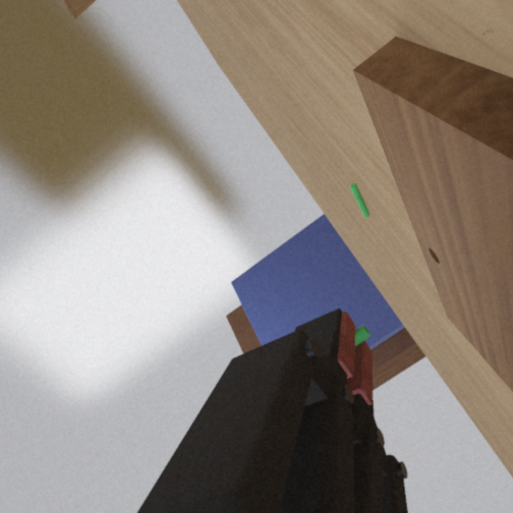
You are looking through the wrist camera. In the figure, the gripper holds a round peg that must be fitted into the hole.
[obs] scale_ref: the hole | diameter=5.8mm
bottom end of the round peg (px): (367, 330)
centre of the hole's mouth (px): (434, 255)
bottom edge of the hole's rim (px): (439, 263)
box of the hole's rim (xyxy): [428, 247, 439, 263]
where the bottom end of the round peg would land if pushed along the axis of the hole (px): (450, 274)

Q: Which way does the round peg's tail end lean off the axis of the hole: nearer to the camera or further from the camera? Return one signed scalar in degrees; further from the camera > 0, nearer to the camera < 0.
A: 0

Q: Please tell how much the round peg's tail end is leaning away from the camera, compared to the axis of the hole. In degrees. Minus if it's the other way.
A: 0

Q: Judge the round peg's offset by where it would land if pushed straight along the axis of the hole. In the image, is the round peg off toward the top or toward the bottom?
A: Bottom

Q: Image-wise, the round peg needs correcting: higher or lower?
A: Higher

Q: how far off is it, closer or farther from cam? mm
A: closer, 4.1 mm

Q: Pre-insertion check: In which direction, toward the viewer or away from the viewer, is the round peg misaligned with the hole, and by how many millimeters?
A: Toward the viewer, 4.1 mm
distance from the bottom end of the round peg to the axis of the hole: 8.7 mm
